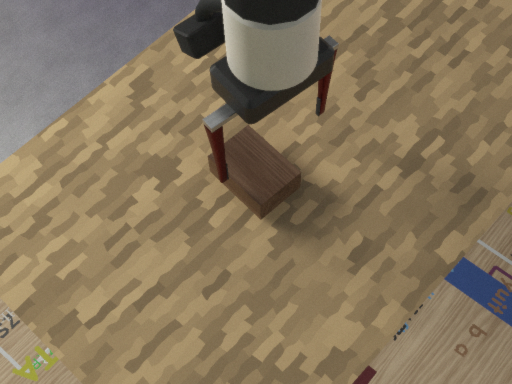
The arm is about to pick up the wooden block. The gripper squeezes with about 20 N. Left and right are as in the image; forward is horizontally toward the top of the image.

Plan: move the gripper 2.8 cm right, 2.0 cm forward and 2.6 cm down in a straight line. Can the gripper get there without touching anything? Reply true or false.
false
